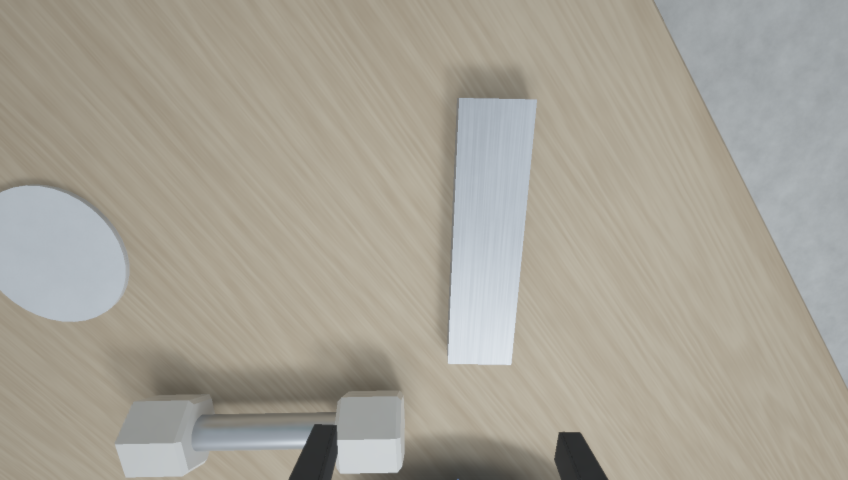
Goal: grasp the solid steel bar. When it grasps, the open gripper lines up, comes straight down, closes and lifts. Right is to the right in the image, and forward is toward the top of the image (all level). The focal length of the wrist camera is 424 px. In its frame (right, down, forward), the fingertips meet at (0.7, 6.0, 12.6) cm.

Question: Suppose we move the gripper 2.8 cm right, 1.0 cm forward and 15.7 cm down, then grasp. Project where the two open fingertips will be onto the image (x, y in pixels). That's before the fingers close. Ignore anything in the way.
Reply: (428, 238) and (529, 242)

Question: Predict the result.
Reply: It's held firmly, and lifts cleanly.

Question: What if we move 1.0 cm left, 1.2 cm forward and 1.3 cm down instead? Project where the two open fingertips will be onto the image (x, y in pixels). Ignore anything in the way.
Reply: (311, 376) and (516, 383)

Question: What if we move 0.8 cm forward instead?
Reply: (335, 416) and (558, 423)

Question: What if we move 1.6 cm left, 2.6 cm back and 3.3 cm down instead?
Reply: (316, 428) and (483, 433)
